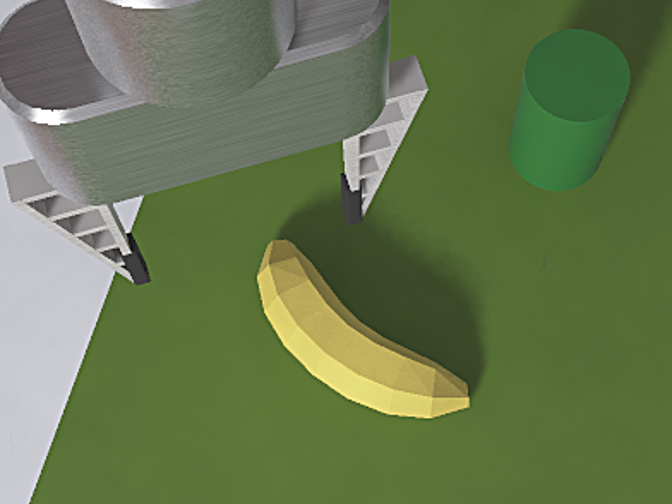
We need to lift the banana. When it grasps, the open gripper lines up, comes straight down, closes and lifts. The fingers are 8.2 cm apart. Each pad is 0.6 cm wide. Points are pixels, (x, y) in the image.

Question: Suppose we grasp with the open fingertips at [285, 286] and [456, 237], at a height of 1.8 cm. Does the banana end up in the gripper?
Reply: No.
